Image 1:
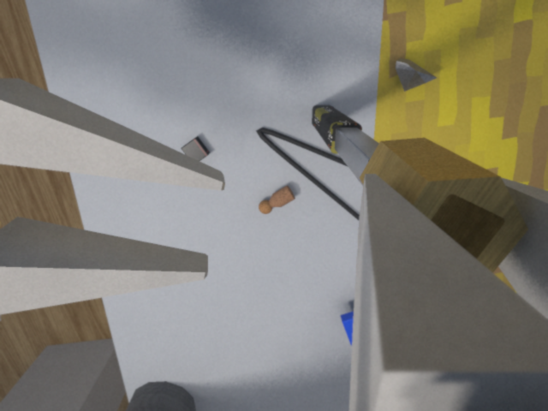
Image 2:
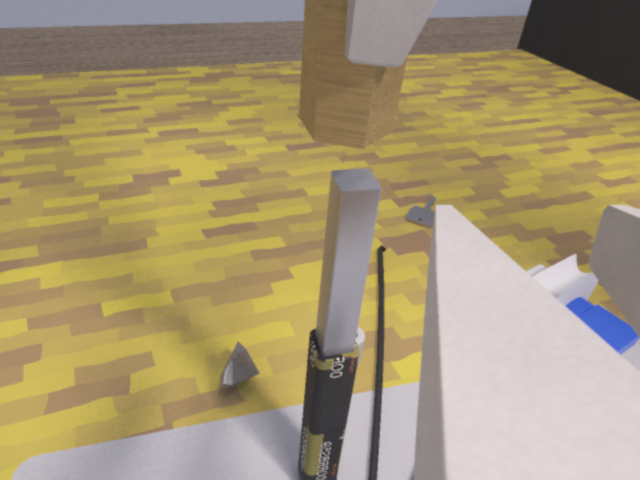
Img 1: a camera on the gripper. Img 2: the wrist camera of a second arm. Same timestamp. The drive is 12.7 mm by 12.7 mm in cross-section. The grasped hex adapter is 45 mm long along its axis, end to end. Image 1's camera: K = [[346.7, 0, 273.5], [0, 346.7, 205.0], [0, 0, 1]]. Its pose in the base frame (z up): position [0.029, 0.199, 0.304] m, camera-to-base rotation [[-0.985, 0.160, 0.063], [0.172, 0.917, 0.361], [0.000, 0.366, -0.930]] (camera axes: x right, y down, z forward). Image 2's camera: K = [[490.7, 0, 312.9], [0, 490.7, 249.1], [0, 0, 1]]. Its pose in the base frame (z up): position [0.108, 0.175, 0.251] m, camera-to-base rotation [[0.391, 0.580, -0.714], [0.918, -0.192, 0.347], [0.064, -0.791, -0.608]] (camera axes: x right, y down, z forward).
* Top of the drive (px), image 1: (383, 175)
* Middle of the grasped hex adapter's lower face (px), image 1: (400, 174)
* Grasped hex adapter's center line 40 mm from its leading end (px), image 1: (449, 224)
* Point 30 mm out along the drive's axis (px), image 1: (413, 203)
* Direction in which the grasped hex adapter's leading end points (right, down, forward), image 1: [0.08, -0.35, 0.93]
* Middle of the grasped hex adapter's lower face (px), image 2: (345, 125)
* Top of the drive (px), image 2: (355, 179)
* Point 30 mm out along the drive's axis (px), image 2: (369, 80)
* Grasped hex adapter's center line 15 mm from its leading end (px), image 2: (351, 72)
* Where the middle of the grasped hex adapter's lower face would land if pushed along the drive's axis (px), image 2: (339, 180)
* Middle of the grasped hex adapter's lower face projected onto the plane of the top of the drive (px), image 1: (384, 161)
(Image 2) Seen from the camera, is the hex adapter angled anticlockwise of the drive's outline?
No
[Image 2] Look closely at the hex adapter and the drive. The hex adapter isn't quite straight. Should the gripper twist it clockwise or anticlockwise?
anticlockwise
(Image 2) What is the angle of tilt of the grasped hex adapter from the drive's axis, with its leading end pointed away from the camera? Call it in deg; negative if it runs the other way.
4
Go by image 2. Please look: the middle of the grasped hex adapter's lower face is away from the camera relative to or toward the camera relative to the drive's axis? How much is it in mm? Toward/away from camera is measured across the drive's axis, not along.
Toward, 2.0 mm
